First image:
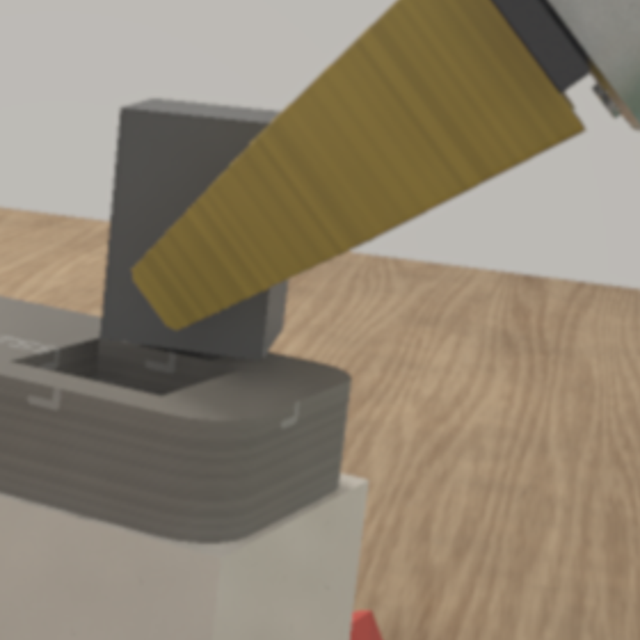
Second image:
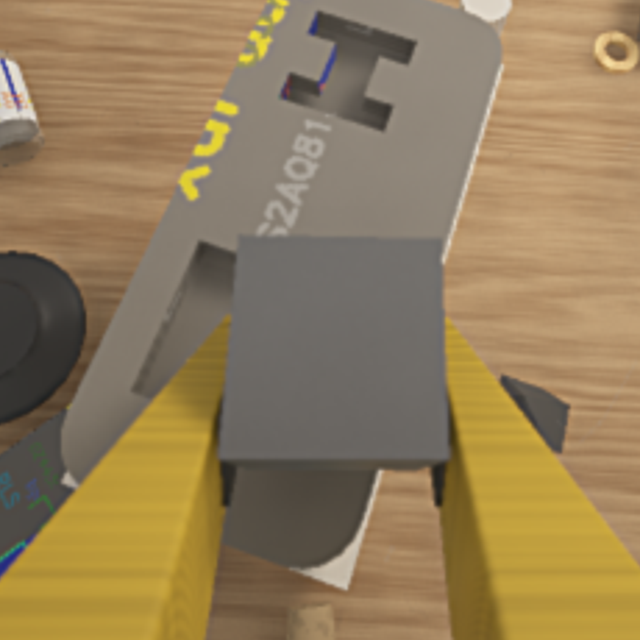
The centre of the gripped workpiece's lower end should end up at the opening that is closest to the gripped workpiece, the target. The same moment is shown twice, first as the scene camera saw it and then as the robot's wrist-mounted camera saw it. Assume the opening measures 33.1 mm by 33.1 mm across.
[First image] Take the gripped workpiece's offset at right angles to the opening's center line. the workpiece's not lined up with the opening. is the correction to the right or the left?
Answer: to the left
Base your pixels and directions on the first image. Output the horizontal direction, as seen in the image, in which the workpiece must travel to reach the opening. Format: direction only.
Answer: left
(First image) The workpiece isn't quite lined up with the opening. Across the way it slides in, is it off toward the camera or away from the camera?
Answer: away
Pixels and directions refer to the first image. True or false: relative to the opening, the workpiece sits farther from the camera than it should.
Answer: True
